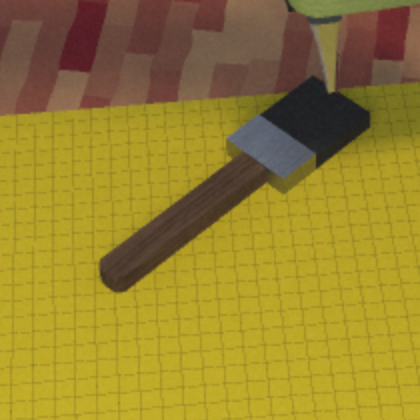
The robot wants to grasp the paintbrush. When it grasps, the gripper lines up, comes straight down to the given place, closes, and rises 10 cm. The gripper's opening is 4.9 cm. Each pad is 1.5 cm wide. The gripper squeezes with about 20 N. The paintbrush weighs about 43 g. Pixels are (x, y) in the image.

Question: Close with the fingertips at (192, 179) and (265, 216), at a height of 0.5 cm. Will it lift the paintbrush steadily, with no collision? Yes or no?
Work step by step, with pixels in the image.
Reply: Way in: clear.
The fingers overlap it by 0.7 cm from their tips.
Width at the pads: 1.9 cm
Once gripped, the pads press on it head-on.
Weight: about 43 g
Center of mass: (252, 168), 2.5 cm horizontally from the middle of where it's gripped
The pads can hold that.
Answer: Yes
